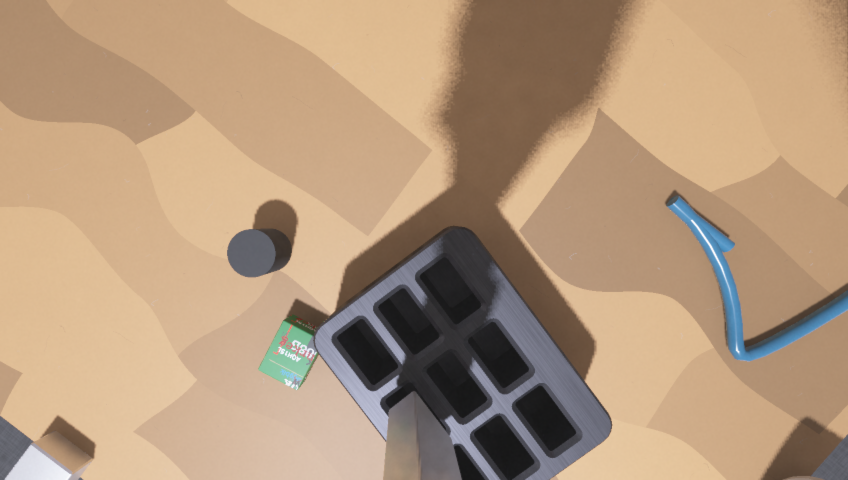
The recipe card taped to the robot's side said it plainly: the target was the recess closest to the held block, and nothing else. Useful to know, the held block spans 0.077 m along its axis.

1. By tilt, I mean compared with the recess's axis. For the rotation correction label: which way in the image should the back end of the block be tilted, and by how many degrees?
Left, 4°
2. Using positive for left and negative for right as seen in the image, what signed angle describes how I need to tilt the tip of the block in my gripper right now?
-4°
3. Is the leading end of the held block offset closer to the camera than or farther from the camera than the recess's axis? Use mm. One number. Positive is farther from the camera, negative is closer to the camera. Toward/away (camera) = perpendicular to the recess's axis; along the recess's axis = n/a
-1.9
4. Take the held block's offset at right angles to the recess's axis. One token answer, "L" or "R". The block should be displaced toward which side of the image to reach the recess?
L
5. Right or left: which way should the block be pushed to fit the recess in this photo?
It should be pushed to the left.
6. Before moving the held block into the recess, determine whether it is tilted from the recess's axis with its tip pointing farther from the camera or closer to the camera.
Farther
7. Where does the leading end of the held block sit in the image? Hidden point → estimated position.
(420, 424)
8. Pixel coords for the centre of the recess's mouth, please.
(415, 417)
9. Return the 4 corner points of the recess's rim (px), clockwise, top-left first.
(383, 402), (410, 382), (447, 432), (420, 451)
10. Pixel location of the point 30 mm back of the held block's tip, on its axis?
(424, 465)
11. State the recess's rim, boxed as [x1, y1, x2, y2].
[383, 382, 447, 451]
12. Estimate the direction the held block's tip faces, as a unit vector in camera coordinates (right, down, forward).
[-0.05, 0.02, 1.00]
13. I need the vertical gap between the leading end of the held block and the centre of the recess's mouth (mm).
9.5 mm
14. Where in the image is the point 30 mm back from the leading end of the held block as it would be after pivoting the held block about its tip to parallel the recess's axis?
(418, 471)
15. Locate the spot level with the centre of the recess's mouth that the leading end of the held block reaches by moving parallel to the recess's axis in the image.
(420, 413)
